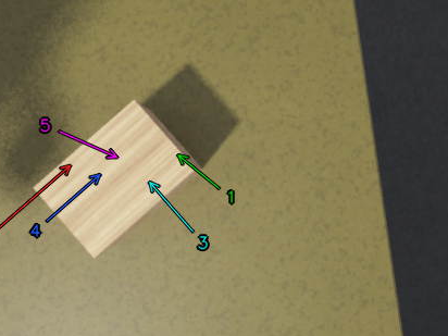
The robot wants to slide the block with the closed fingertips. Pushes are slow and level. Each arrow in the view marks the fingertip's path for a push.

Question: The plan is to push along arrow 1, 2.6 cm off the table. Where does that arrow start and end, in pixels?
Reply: From (218, 188) to (178, 155)

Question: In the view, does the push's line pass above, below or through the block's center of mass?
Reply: Above it

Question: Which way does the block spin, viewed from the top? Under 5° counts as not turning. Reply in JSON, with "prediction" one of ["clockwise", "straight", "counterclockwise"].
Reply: {"prediction": "counterclockwise"}
